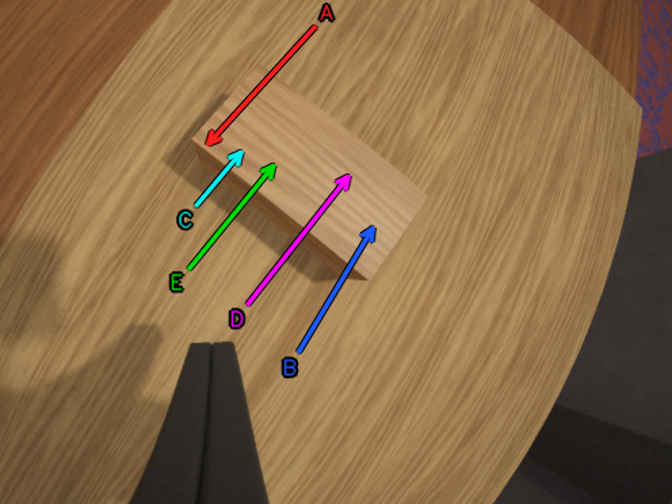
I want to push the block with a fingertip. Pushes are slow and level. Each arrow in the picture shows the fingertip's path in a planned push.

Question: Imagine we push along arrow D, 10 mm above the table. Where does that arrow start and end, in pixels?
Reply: From [248, 303] to [348, 176]

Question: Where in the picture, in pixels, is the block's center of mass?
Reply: [306, 178]

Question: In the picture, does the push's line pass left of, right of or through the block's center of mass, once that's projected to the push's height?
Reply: Right of it

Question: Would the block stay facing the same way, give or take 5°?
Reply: No.
